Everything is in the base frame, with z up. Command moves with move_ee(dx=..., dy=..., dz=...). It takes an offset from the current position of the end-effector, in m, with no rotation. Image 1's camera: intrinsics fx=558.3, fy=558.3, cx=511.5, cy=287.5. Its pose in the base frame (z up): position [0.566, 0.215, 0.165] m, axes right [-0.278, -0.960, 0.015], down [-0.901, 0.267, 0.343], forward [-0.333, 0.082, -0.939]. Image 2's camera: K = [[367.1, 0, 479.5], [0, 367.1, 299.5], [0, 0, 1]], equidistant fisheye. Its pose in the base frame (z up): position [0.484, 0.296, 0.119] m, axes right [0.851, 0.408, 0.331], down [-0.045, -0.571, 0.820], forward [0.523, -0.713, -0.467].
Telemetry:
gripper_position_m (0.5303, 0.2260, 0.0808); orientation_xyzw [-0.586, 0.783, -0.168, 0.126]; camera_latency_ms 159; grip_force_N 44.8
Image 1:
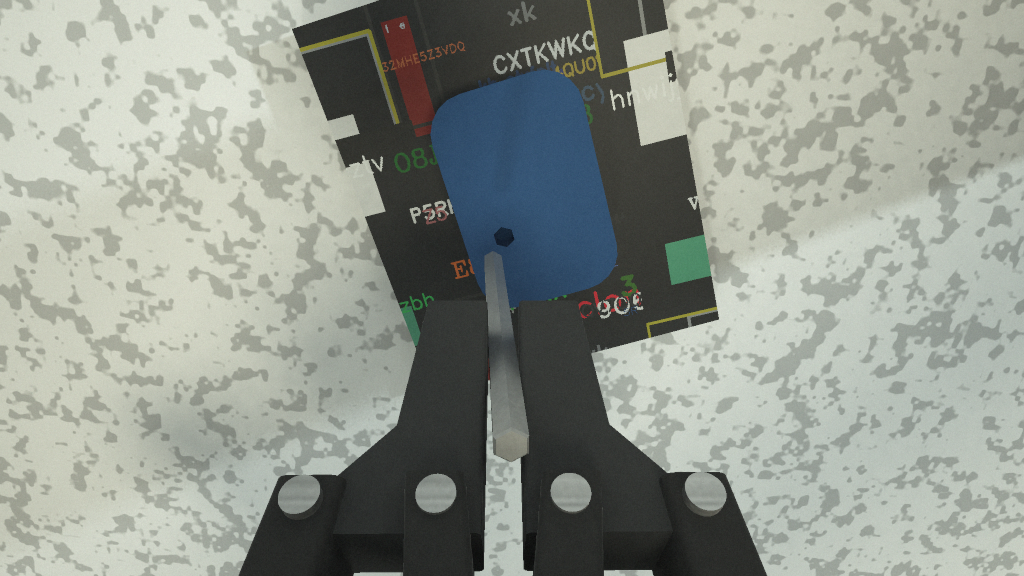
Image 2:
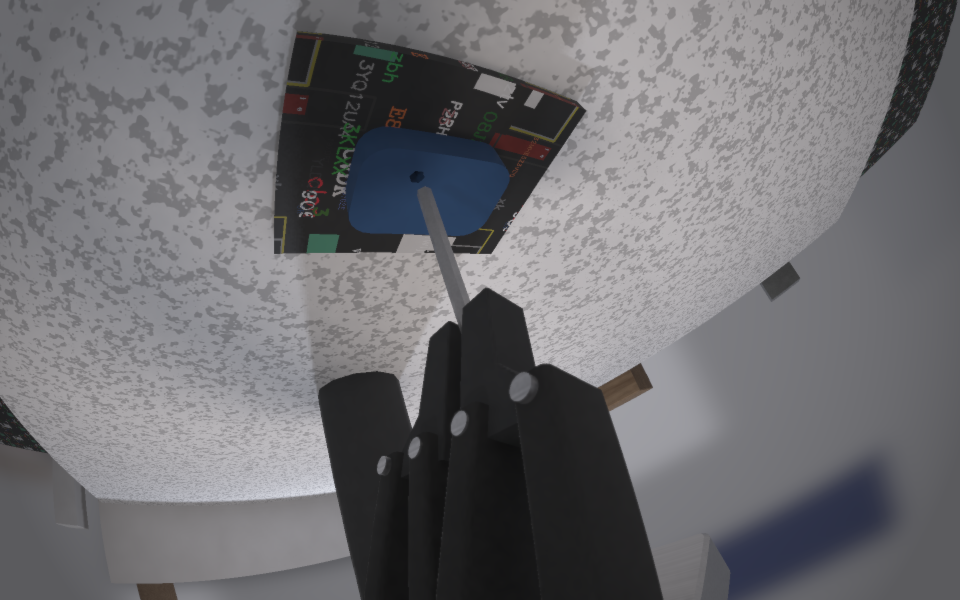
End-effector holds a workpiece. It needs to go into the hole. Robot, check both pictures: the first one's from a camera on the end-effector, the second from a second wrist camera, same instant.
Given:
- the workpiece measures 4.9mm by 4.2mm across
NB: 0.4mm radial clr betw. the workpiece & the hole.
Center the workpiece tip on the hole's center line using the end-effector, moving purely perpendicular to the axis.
move_ee(dx=0.0017, dy=-0.0034, dz=0.0000)
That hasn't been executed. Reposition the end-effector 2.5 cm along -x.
move_ee(dx=-0.0250, dy=0.0000, dz=0.0000)
